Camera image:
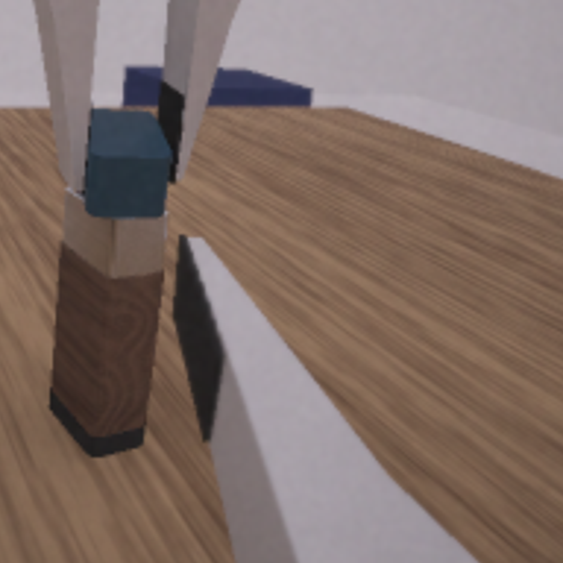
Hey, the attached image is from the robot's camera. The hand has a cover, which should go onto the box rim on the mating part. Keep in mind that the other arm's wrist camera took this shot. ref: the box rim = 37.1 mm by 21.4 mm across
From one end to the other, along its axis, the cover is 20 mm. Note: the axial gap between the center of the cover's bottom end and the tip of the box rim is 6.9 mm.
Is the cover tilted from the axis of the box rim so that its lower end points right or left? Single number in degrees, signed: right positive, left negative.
-0.7
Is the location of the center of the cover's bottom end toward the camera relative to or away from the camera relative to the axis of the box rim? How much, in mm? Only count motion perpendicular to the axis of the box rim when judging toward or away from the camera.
Hard to tell from this view: probably between 15.0 mm toward and 1.0 mm toward. A closer look or another angle would help.
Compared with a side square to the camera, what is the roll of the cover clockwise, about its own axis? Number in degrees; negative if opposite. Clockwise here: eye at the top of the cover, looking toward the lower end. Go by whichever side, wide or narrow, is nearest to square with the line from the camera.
-9.1
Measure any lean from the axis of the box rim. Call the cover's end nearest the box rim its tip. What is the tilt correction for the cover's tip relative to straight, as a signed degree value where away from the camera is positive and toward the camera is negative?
-9.1°
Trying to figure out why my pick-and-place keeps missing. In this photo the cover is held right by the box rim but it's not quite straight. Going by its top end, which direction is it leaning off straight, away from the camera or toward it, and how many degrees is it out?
Toward the camera, 9.1°
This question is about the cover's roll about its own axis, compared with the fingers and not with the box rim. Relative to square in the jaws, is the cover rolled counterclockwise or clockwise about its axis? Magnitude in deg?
Clockwise, 15.6°
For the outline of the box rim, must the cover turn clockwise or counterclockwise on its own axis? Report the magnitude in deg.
Counterclockwise, 22.2°
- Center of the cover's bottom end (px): (119, 189)
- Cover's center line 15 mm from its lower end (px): (123, 145)
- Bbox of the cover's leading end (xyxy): [77, 162, 166, 219]
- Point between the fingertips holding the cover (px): (120, 179)
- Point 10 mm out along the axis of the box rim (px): (117, 171)
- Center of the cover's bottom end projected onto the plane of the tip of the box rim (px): (117, 209)
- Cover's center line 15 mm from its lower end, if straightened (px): (122, 143)
